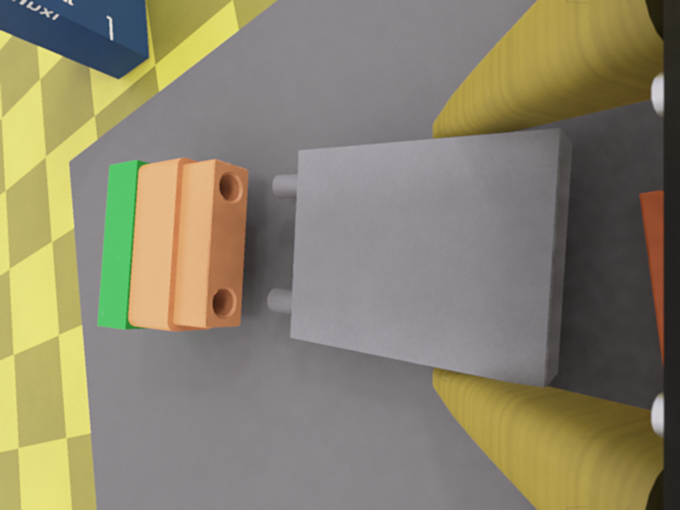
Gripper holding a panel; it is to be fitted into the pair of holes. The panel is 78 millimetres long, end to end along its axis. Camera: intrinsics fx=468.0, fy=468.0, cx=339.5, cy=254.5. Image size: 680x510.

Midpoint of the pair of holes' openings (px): [228, 244]
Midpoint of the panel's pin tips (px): [276, 243]
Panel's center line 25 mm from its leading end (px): [345, 247]
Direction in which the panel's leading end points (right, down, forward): [-0.83, -0.06, 0.56]
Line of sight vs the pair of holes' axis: 43°
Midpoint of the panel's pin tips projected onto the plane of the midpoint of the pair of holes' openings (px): [253, 243]
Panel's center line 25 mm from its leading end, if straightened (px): [346, 241]
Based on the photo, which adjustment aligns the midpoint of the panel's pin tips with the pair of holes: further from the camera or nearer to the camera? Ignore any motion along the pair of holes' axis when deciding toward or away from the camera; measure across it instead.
Nearer
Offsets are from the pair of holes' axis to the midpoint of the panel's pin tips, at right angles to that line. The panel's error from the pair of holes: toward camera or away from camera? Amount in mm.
Away from camera, 10.6 mm.
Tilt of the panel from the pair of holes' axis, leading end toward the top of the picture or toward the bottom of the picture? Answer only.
Up
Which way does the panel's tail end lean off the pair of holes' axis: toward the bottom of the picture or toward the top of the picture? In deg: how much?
4° down
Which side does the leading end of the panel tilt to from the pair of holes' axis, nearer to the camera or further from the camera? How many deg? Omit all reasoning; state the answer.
1° further
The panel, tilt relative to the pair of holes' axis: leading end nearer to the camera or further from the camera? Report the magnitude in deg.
1° further
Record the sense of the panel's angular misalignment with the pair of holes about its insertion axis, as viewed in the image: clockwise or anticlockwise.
anticlockwise
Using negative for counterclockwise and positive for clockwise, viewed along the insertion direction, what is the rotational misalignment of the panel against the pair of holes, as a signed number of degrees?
-5°
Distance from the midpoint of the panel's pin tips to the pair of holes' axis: 10.6 mm
